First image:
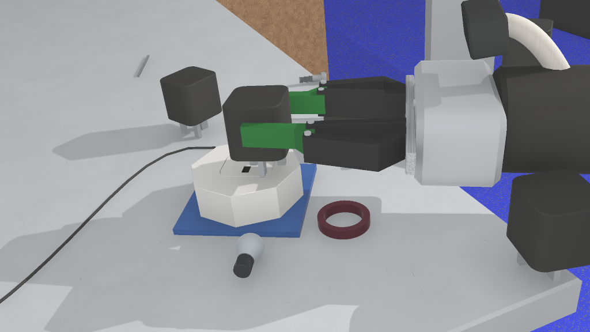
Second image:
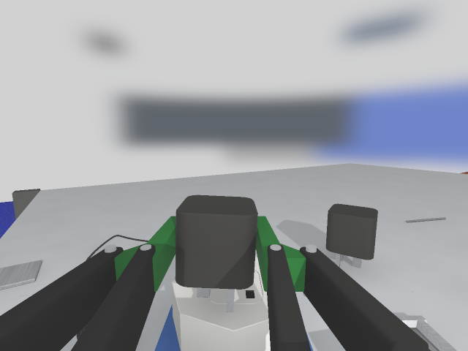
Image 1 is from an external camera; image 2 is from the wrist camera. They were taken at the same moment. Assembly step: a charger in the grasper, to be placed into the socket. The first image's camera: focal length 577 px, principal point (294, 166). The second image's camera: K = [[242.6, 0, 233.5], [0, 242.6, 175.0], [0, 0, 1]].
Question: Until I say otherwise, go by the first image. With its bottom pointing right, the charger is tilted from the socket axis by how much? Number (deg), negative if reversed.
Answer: -0.5

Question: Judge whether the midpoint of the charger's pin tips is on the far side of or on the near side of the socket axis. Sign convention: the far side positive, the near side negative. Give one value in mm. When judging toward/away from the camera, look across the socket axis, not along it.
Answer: -17

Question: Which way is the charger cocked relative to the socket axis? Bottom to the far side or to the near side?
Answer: near side

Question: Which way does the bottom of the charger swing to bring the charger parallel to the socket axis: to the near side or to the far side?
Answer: far side
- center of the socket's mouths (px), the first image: (248, 164)
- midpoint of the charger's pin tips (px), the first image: (265, 170)
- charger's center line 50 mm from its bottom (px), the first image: (257, 109)
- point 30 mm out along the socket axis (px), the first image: (243, 130)
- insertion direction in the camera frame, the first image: [0.10, 0.86, 0.50]
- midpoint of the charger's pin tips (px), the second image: (215, 296)
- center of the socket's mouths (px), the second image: (235, 284)
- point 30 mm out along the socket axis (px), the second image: (235, 243)
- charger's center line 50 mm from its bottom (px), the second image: (218, 220)
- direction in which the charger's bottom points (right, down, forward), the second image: [-0.05, 0.99, 0.15]
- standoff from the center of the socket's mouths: 3 mm
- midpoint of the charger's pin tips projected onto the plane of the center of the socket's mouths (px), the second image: (215, 300)
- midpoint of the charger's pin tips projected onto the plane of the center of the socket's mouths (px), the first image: (266, 173)

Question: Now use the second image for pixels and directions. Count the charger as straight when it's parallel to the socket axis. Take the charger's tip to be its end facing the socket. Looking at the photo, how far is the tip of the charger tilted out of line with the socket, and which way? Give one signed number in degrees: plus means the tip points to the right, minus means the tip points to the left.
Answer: -2.6°
